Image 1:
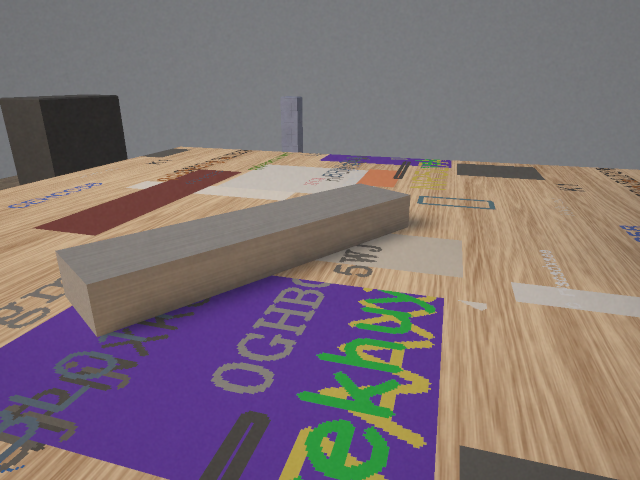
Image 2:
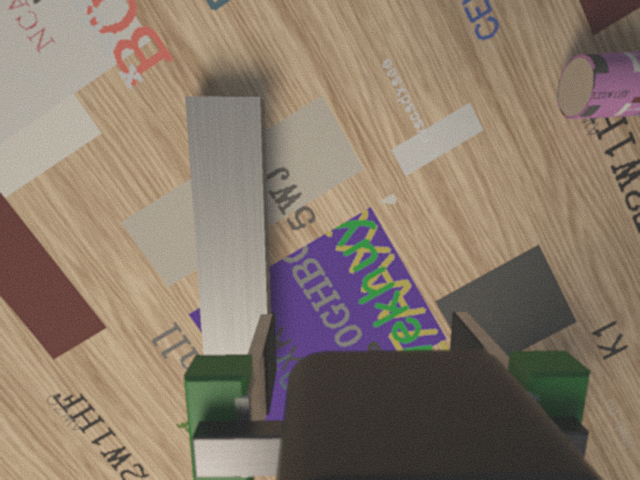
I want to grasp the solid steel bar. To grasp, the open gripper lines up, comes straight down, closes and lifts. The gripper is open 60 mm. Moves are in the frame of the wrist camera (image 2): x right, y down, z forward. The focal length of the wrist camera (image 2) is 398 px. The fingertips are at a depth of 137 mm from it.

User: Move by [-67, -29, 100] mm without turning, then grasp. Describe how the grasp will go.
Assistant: It's held firmly, and lifts cleanly.

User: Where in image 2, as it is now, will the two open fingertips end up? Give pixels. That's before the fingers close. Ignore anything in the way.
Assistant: [181, 251] and [282, 250]
